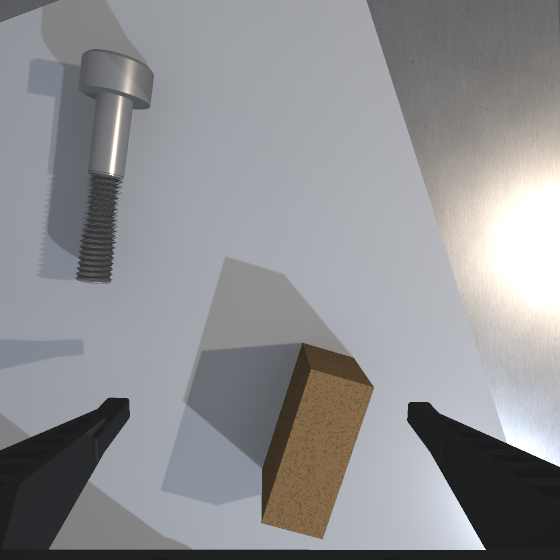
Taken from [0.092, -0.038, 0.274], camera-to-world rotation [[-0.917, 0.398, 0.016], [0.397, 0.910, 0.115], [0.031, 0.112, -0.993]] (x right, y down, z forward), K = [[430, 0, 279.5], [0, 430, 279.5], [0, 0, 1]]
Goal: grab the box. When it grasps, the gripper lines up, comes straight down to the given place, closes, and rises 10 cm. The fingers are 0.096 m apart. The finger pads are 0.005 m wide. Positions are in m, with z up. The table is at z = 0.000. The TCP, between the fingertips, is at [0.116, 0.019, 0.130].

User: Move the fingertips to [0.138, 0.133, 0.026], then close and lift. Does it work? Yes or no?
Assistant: No

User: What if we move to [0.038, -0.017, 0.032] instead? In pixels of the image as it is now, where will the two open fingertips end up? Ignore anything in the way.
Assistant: [284, 224] and [454, 229]
